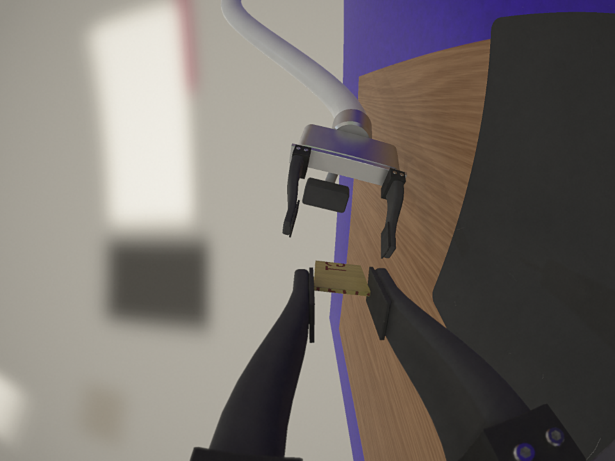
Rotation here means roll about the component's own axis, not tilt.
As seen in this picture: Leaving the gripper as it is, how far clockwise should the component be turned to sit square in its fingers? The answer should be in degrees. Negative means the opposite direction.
-6

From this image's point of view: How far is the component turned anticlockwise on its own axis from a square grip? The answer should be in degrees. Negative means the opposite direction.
-6

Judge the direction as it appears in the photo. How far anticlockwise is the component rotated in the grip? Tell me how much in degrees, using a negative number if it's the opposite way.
-6
